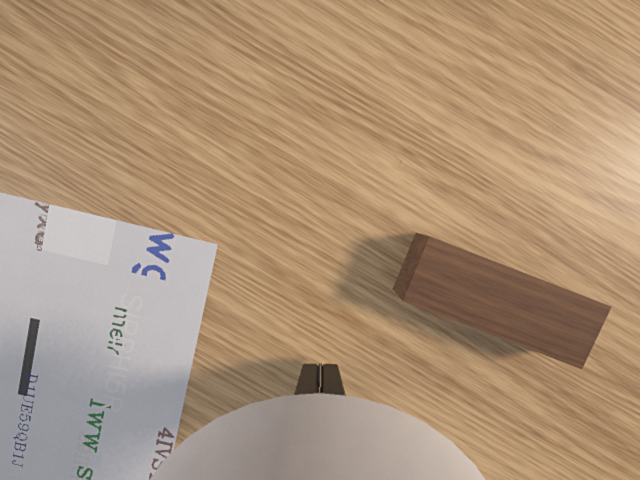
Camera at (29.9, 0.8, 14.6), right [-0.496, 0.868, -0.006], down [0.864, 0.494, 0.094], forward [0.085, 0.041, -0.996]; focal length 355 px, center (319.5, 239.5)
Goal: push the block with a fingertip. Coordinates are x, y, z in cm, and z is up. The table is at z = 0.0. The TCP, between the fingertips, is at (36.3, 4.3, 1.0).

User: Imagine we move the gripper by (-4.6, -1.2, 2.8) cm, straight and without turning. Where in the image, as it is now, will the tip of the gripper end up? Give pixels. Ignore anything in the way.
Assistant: (357, 293)

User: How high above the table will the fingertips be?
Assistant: 3.8 cm

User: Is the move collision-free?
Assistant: Yes
